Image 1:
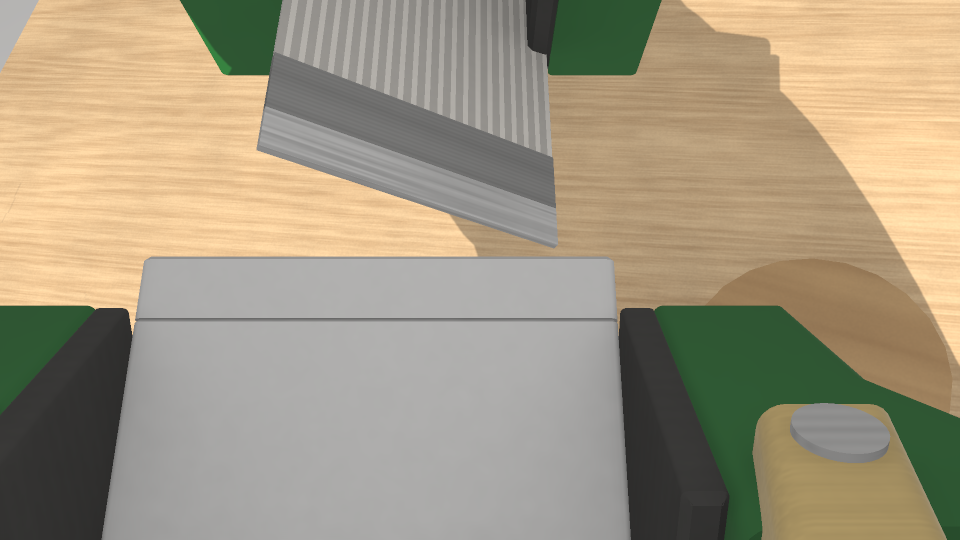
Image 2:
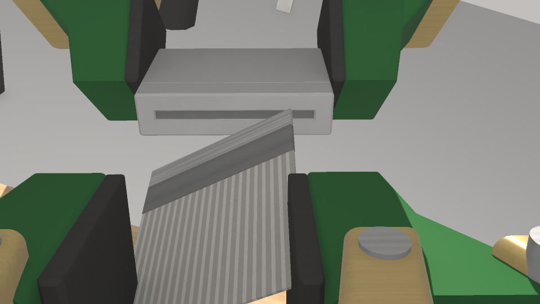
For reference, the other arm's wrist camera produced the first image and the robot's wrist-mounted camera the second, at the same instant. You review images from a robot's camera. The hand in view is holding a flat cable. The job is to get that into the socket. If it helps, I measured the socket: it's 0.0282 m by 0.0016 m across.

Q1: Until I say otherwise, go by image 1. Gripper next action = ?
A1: Tilt the flat cable's rear end 10 degrees to the near side, pivoting on its leading end. Roll it 29 degrees clockwise, as seen from its rear end. Shift the flat cable 2.5 mm left and 1.2 mm to the near side. Then push it straight in.
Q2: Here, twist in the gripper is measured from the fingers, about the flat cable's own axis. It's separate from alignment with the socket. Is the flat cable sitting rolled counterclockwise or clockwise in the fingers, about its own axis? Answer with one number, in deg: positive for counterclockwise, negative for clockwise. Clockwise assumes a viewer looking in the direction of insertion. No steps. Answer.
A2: 29
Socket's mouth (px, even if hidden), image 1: [384, 275]
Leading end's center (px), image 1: [417, 200]
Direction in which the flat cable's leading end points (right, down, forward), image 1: [0.00, 0.84, -0.54]
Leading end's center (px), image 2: [218, 142]
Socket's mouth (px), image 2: [234, 115]
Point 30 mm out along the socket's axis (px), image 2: [223, 219]
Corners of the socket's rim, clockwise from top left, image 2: [154, 111], [314, 111], [314, 119], [155, 119]
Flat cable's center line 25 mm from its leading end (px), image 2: [206, 265]
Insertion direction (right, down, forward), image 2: [-0.01, -0.50, 0.86]
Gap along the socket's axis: 7.2 mm
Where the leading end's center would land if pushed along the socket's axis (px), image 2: [221, 122]
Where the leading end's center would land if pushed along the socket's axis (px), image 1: [415, 282]
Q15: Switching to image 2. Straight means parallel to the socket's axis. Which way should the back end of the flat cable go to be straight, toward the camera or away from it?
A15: Toward the camera, by 10°.
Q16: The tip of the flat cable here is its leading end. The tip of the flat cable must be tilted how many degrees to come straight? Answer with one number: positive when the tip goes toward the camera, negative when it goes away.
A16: -10°
